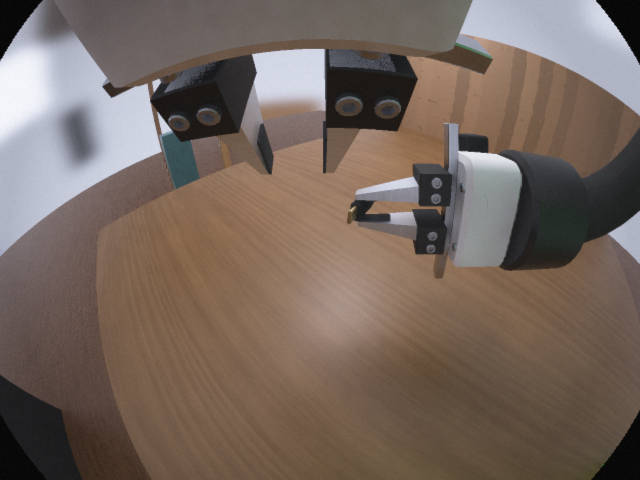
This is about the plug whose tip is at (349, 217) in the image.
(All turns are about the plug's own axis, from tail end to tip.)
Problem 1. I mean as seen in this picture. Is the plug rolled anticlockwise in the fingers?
No
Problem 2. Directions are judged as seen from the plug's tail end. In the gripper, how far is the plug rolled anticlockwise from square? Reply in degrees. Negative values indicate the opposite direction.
13
